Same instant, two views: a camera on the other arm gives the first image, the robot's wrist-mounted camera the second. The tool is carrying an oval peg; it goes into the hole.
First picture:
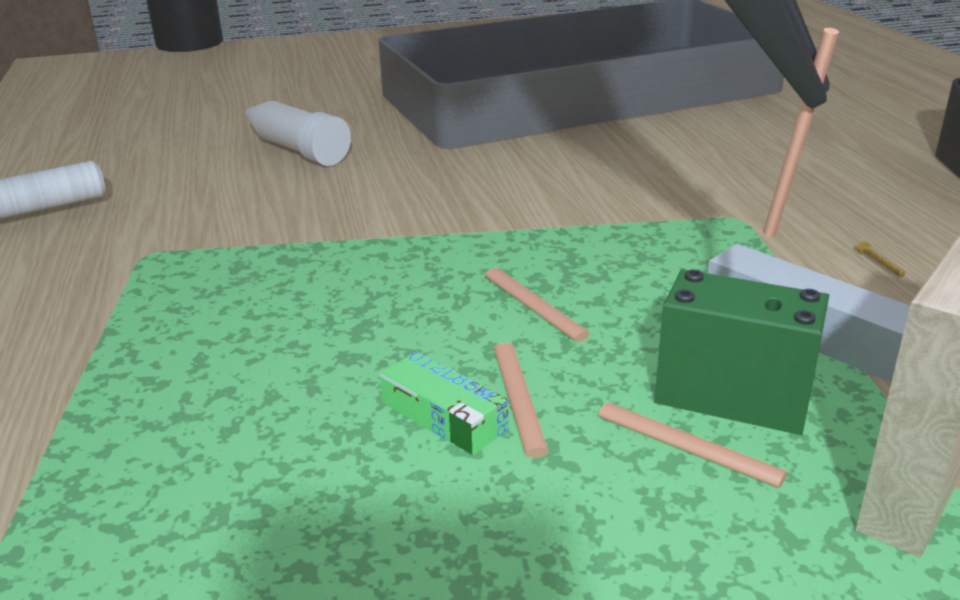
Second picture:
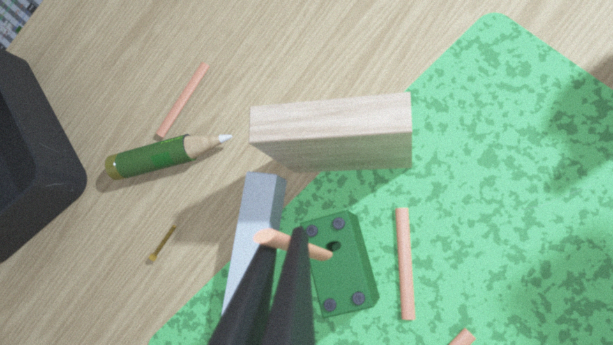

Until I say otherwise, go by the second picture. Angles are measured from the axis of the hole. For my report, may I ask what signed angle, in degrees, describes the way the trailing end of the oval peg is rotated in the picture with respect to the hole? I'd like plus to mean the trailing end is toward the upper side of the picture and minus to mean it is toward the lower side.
+6.6°
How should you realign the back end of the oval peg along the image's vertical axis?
Tilt it down
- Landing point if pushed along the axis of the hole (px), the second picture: x=335, y=254
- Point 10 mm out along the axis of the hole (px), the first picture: x=777, y=275
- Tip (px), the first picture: x=769, y=232
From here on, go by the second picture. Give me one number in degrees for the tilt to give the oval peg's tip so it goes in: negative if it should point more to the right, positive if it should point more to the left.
+4.8°
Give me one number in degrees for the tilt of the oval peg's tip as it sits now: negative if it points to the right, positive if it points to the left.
-4.8°
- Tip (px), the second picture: x=324, y=255
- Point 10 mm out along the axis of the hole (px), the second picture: x=328, y=246
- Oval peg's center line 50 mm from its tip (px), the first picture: x=821, y=64
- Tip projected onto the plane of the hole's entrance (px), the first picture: x=759, y=301
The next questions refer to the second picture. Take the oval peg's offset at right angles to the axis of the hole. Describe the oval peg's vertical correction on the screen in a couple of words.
Move it up
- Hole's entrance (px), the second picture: x=332, y=246
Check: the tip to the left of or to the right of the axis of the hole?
Right
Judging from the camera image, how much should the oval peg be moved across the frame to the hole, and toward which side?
1 mm toward the left
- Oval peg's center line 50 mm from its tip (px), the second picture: x=276, y=239
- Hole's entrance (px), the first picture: x=773, y=304
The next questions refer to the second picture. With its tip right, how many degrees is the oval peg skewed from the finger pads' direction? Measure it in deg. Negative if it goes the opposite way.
2.8
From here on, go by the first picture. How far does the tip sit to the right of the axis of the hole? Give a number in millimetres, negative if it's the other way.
-4
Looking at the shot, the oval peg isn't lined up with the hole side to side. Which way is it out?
Left
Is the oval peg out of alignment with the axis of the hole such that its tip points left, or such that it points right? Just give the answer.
Left
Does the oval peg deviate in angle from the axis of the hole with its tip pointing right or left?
Left
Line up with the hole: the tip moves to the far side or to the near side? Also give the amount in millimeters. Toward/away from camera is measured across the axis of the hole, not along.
0 mm
